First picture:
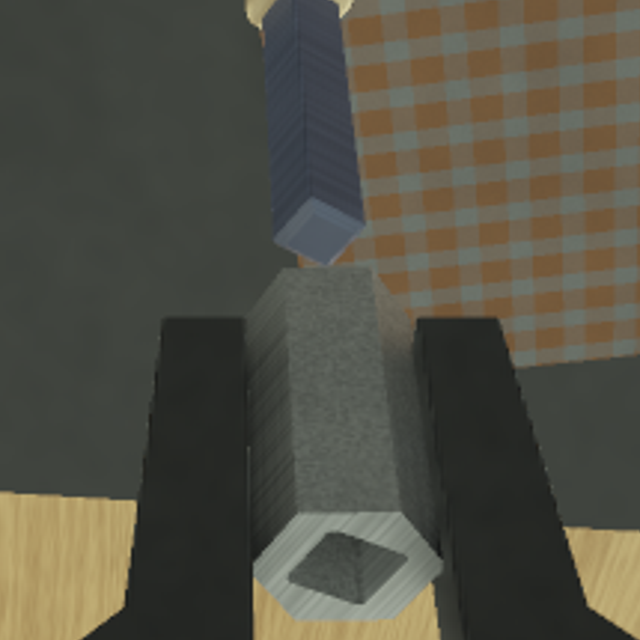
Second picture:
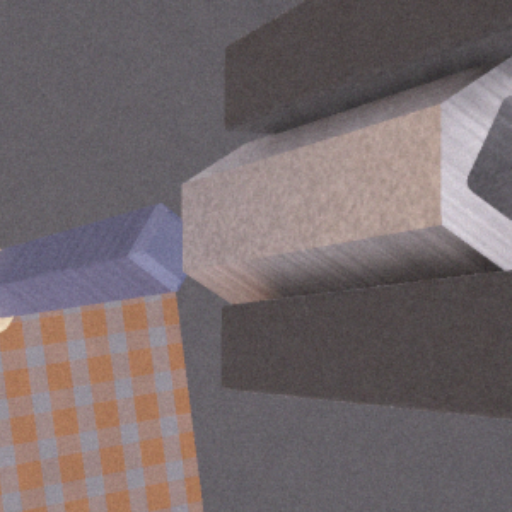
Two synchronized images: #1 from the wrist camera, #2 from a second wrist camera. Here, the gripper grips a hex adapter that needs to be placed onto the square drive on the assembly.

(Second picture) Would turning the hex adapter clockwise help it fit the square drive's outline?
Yes.

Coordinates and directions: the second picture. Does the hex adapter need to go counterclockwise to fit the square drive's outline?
No

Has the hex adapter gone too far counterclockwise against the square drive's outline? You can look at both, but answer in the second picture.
Yes
